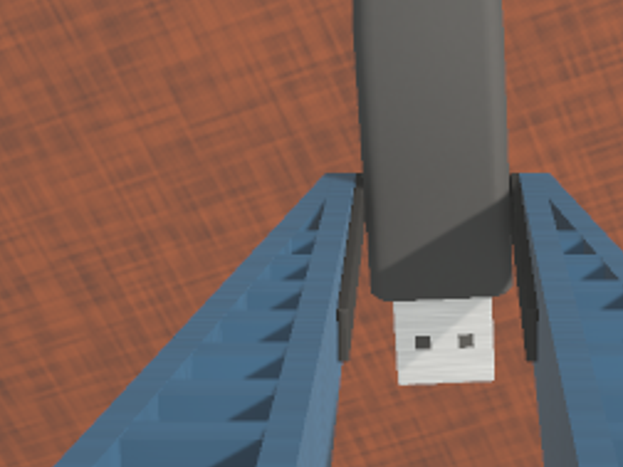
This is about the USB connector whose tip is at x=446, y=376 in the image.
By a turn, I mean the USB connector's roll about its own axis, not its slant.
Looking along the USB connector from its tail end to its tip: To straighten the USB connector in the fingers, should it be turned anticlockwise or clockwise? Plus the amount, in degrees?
0°
